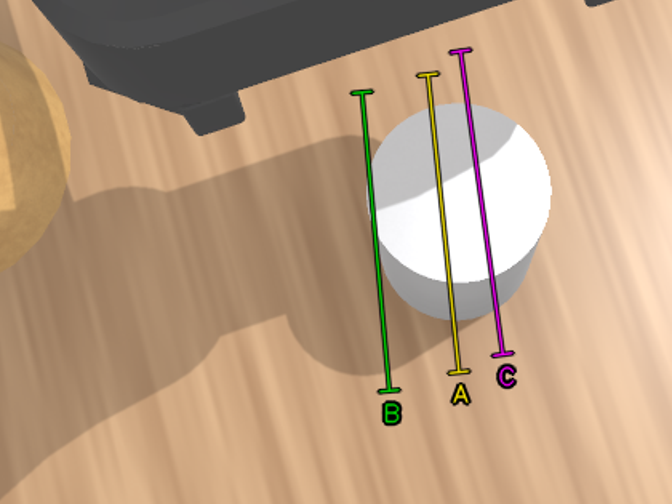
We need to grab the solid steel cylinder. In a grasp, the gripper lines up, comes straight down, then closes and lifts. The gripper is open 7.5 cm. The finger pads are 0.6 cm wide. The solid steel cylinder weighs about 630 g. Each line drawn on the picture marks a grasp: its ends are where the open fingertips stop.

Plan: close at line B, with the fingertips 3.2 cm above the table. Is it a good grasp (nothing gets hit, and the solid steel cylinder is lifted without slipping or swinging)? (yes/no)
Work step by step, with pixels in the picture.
Open fingertips: [362, 92] and [389, 390]
Way in: clear.
The fingers overlap it by 2.9 cm from their tips.
They only catch its edge, so the first finger pushes it aside.
Answer: no
